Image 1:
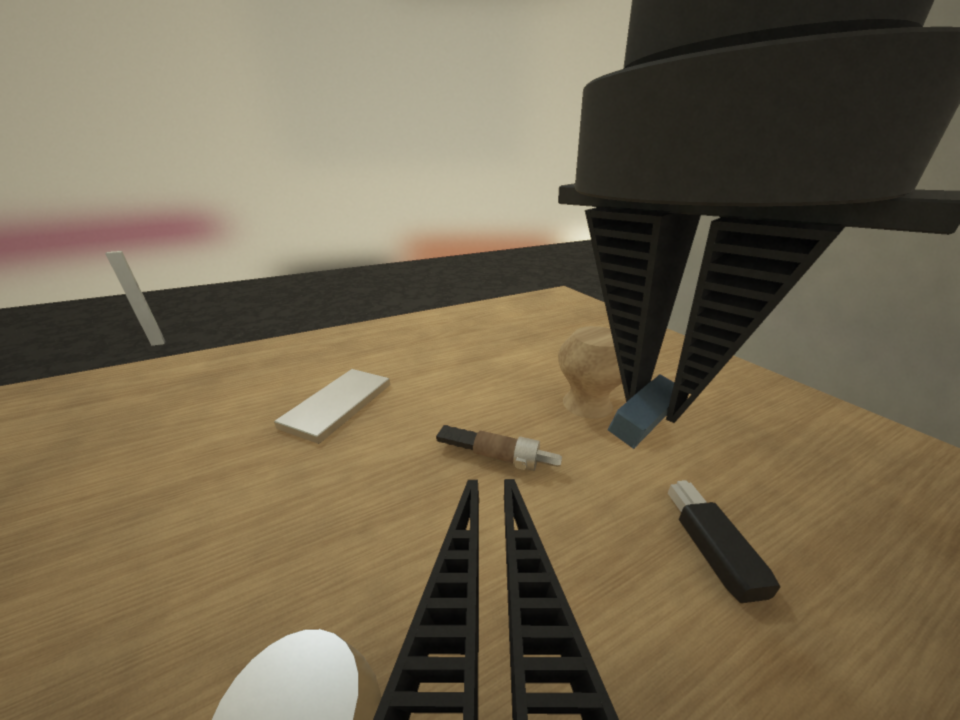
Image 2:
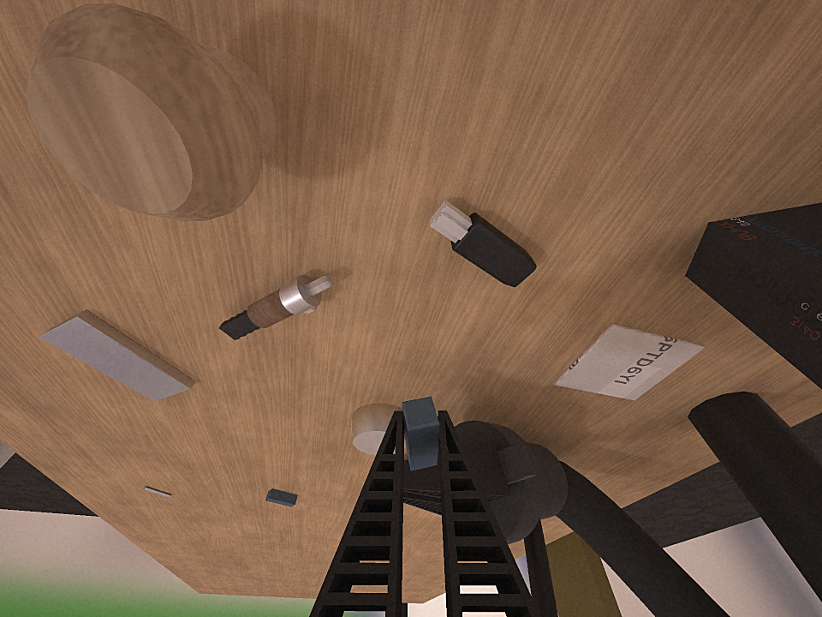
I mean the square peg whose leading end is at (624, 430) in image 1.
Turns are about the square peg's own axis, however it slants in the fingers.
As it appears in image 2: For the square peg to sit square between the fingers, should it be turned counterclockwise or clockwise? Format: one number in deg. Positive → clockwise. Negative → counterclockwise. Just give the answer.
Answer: 12
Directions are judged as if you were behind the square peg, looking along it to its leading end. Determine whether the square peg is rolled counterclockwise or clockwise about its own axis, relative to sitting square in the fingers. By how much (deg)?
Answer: counterclockwise, 12°
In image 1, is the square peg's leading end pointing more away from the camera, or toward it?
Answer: toward
